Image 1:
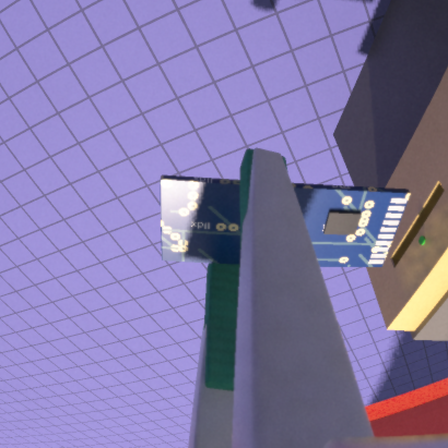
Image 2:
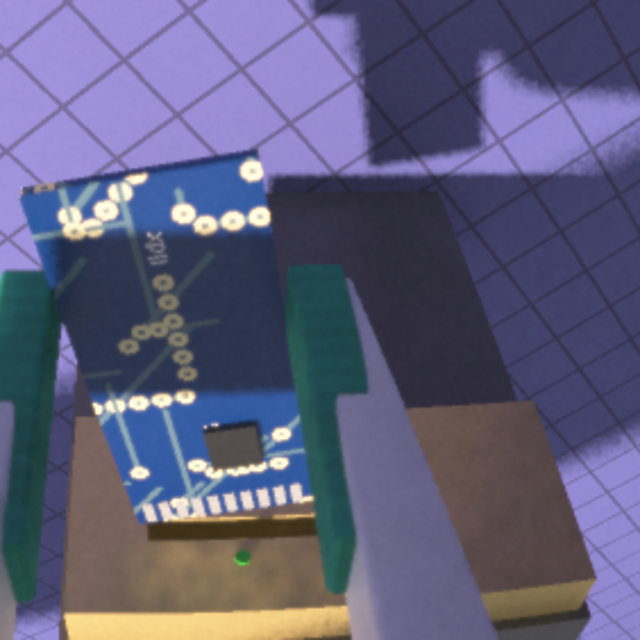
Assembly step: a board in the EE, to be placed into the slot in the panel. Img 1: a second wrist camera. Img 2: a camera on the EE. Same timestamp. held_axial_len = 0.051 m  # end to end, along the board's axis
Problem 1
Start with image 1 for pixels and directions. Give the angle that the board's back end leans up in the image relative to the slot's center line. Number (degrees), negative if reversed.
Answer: -8
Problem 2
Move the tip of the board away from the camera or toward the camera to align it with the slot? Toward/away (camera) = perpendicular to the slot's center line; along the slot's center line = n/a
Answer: toward
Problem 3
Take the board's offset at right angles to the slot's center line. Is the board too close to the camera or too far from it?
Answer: Too far
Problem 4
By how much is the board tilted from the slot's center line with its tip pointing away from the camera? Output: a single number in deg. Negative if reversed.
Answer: -7
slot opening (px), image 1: (416, 226)
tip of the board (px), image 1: (395, 230)
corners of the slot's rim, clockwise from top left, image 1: (438, 182), (443, 190), (394, 267), (390, 258)
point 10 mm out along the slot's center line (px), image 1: (378, 219)
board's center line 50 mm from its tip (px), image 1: (163, 220)
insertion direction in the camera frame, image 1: [0.95, 0.21, 0.25]
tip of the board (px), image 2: (226, 508)
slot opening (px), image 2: (240, 528)
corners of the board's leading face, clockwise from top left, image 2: (139, 514), (312, 490), (314, 500), (139, 524)
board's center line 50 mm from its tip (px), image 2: (138, 176)
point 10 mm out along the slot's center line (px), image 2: (243, 481)
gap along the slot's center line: 4.5 mm
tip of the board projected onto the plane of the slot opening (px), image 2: (224, 528)
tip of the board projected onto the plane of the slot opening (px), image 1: (412, 233)
